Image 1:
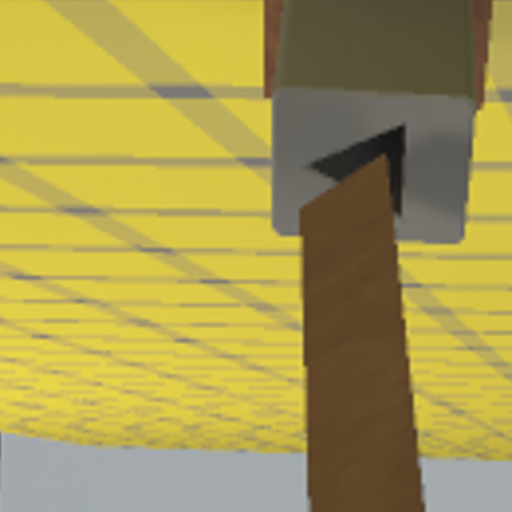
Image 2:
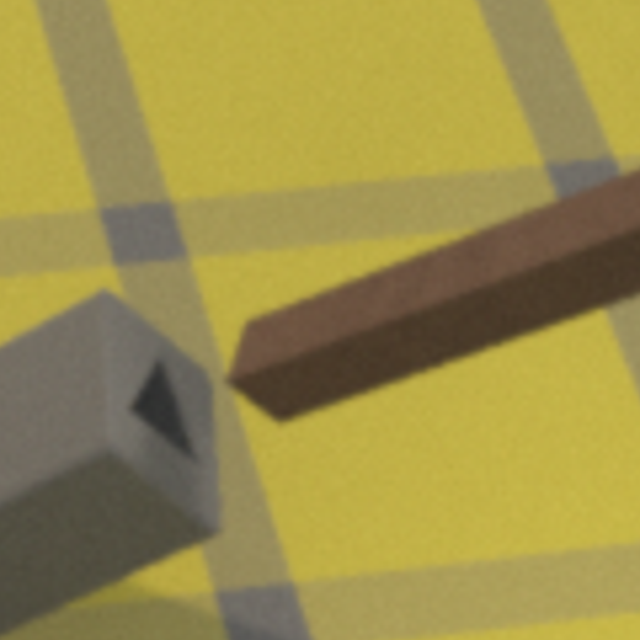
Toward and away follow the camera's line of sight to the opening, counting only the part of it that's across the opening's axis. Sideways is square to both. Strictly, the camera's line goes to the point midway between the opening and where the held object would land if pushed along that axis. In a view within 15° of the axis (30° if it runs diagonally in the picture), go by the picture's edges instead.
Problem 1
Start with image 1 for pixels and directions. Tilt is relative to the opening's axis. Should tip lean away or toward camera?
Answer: toward

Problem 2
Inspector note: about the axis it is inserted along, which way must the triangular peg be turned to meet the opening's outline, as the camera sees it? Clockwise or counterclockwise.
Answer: clockwise

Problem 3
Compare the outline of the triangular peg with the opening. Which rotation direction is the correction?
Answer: Clockwise

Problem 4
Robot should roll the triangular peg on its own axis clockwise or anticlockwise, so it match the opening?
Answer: clockwise

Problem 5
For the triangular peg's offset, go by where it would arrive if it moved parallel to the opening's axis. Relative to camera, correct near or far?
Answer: Far

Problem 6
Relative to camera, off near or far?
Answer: Near

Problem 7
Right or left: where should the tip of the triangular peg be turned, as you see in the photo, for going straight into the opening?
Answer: right

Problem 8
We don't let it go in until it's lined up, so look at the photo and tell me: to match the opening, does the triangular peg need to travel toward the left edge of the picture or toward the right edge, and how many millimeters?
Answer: Toward the right edge, 0.9 mm

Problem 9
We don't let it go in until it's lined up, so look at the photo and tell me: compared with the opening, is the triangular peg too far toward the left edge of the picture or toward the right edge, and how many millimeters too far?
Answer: Toward the left edge, 0.9 mm

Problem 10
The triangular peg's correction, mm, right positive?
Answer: 0.9 mm
